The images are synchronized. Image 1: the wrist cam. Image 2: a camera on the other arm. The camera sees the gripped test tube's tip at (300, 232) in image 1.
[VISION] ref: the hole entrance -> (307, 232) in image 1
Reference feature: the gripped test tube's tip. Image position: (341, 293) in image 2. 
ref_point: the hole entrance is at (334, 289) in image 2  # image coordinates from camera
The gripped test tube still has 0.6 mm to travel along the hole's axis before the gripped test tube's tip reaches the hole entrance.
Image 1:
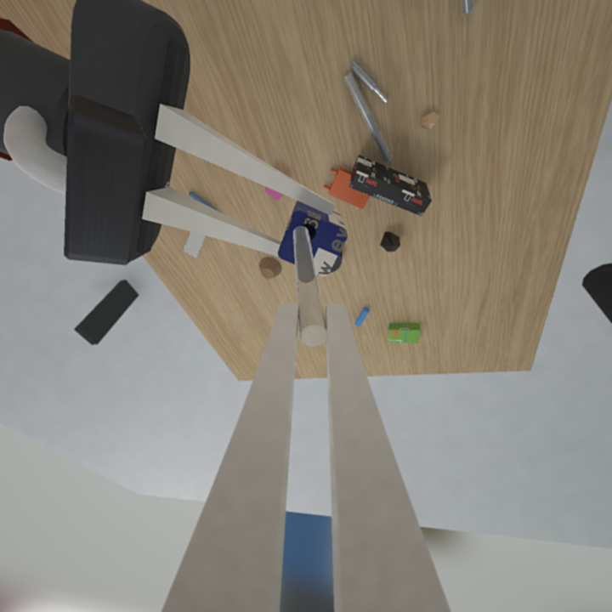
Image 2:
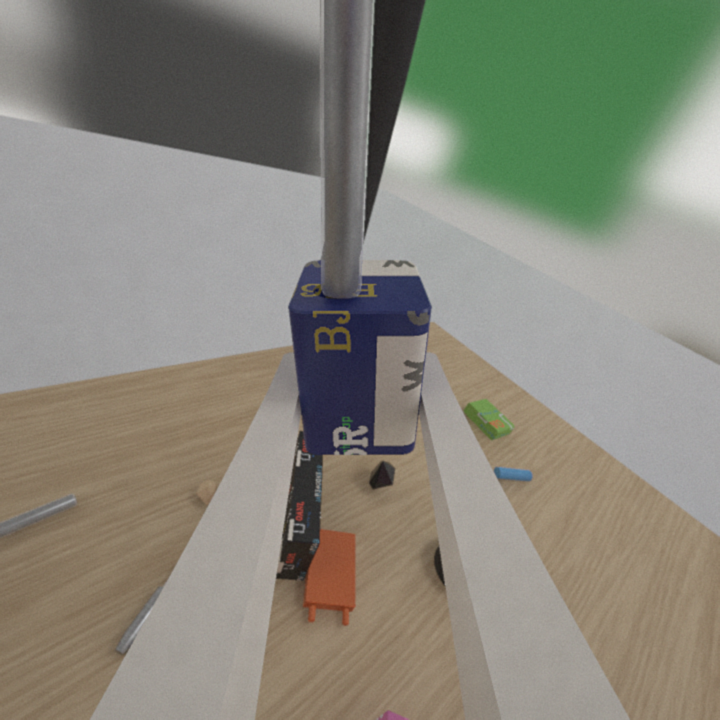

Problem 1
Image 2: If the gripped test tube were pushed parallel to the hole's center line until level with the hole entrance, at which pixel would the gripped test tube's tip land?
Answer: (341, 295)

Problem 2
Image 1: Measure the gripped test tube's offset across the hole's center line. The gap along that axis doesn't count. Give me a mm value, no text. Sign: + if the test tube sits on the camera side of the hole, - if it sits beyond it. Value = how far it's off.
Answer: -0.6

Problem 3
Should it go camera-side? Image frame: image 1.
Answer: Yes.

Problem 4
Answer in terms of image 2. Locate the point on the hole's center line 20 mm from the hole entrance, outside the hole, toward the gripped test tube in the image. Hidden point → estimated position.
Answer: (330, 197)

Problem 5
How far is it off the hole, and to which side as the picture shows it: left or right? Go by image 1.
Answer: 3.9 mm to the left

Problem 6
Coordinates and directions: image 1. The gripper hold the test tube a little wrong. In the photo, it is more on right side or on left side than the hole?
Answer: Left side

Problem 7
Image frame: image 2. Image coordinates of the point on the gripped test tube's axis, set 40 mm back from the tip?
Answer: (345, 69)

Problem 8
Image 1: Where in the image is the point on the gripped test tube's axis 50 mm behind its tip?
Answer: (305, 272)

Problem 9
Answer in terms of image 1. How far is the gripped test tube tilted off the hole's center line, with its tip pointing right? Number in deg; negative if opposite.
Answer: -5

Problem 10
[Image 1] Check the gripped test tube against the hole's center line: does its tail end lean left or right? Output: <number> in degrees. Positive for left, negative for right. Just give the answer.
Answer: -5

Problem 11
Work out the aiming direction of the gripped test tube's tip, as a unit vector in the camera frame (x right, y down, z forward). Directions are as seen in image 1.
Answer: [-0.06, -0.55, 0.83]

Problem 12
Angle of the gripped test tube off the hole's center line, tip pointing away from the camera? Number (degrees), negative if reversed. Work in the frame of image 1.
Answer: -4

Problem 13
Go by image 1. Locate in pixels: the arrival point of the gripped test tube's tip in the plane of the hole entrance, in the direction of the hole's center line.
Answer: (300, 232)
